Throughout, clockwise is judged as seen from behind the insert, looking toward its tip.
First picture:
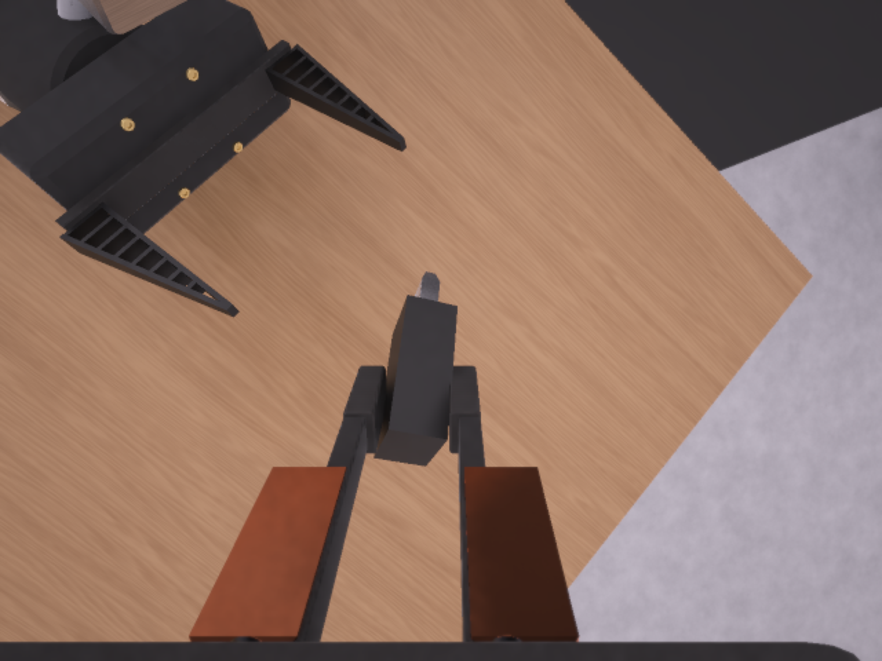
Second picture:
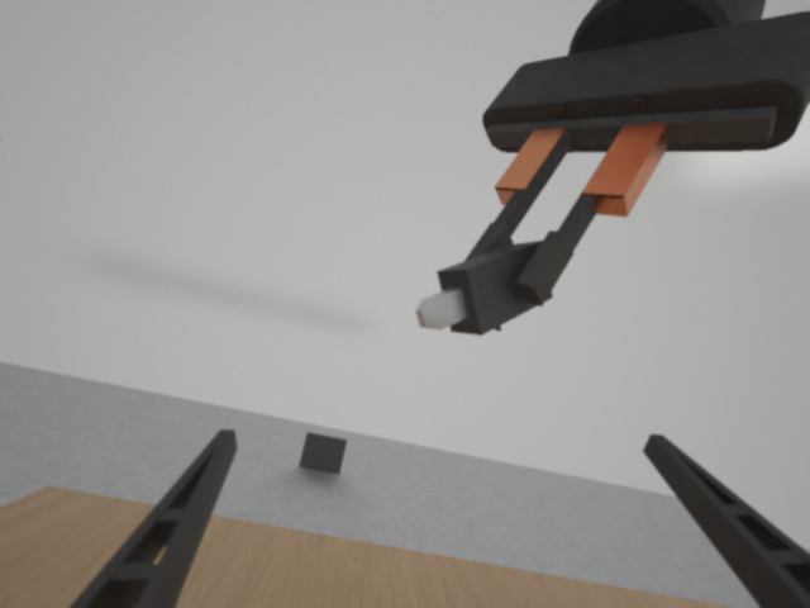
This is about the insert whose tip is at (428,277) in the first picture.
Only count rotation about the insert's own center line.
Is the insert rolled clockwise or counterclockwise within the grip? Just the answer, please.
Clockwise
